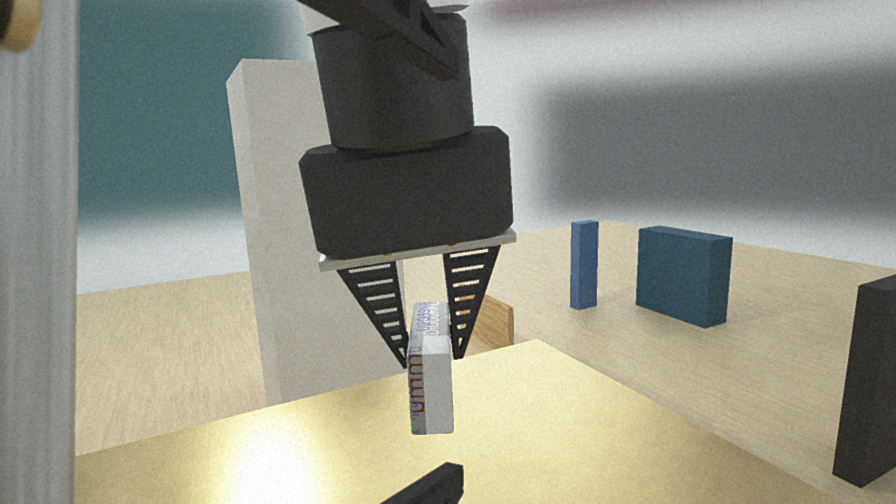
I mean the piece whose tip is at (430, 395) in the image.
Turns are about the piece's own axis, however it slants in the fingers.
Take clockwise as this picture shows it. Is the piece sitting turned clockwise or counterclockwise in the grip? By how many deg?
5° clockwise
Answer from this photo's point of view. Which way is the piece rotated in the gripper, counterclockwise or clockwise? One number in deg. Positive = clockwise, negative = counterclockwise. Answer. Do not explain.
5
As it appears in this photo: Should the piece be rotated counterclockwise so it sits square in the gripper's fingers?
yes
